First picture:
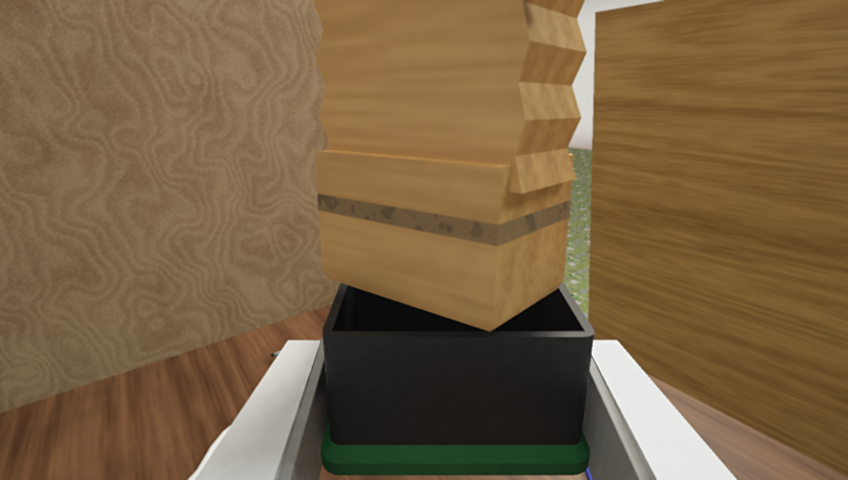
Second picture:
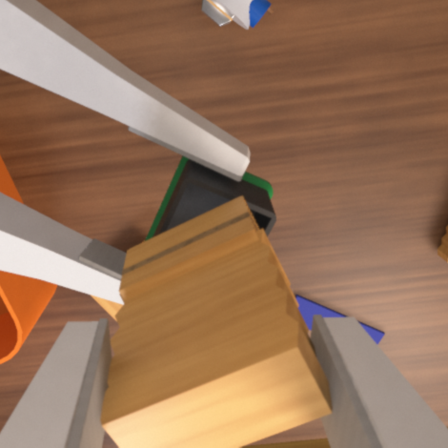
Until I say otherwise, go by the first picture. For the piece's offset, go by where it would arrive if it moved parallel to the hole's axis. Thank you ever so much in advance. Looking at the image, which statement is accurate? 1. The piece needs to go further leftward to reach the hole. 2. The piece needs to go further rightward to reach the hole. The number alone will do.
2
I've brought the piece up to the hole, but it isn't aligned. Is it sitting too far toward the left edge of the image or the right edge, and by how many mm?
The left edge, 2.3 mm
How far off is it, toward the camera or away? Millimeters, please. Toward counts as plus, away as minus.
+1.3 mm
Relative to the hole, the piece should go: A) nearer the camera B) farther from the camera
B
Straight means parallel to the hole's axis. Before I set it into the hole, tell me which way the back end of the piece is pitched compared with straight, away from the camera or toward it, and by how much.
Away from the camera by 4.1°
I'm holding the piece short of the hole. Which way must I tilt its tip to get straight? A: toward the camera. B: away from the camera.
B
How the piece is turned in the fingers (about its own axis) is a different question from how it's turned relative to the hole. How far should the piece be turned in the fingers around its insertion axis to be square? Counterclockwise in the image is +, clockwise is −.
-26.6°
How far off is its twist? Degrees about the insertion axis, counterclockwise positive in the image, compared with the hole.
-39.3
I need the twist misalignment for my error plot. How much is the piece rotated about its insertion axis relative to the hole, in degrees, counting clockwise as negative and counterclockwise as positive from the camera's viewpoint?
-39.3°
